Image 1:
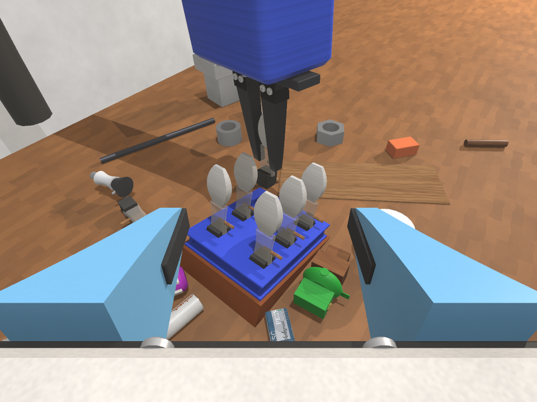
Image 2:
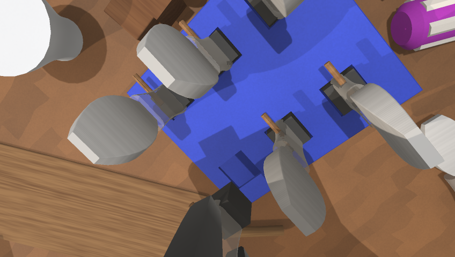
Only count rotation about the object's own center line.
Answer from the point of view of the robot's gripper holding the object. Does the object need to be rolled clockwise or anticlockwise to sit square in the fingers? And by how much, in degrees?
Clockwise, 14 degrees

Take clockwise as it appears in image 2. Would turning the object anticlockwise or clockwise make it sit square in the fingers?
Clockwise

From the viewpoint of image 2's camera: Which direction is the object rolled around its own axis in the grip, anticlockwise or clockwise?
Anticlockwise
